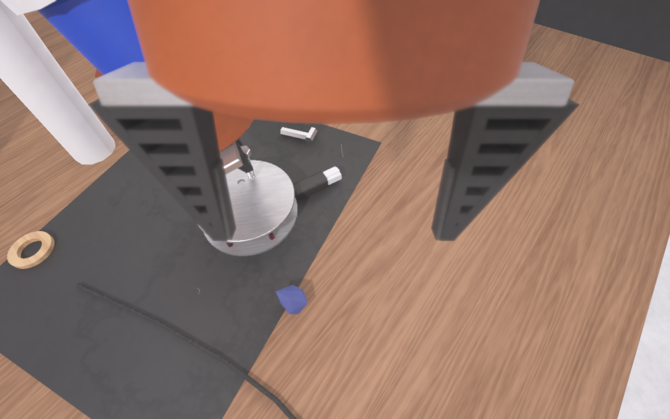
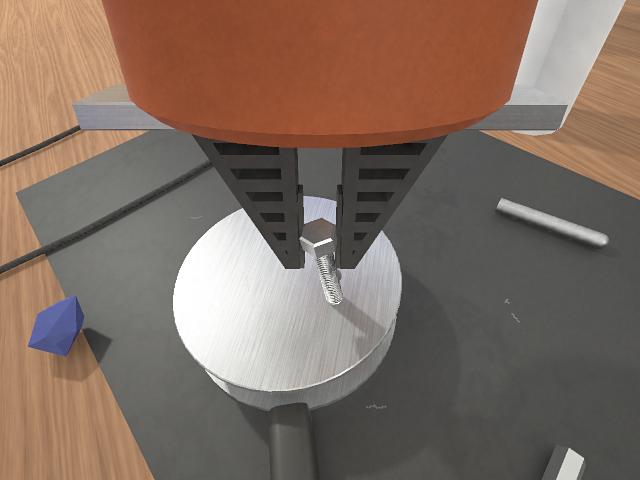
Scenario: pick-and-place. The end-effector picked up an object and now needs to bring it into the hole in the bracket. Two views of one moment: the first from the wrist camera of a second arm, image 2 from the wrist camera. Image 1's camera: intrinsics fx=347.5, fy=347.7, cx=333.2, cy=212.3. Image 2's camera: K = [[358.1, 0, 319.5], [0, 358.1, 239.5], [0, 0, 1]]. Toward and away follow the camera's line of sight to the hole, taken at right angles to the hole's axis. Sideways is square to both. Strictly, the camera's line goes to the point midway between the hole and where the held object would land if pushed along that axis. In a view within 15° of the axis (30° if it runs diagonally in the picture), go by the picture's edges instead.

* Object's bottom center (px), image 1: (252, 177)
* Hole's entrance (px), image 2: (332, 275)
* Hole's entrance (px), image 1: (241, 182)
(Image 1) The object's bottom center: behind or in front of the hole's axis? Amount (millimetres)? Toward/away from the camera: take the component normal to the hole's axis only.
Behind, 0.4 mm
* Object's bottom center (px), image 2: (334, 297)
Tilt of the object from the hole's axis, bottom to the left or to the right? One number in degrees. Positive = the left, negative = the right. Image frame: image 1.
0
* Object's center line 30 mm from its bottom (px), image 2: (321, 245)
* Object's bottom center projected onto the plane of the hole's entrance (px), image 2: (334, 299)
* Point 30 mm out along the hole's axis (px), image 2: (328, 221)
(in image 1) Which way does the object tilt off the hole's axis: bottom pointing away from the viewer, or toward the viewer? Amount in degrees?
Away, 5°
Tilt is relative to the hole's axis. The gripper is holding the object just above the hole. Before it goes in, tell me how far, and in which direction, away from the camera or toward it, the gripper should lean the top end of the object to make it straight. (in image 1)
5 degrees, away from the camera
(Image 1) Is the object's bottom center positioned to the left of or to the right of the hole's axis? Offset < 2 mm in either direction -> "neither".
Right
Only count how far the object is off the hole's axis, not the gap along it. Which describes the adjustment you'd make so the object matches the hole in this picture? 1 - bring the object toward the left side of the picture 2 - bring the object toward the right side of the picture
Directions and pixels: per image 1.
1
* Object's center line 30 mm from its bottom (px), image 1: (244, 155)
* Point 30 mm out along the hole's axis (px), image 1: (232, 158)
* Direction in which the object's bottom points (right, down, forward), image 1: [-0.01, 0.50, 0.87]
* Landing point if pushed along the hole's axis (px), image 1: (252, 178)
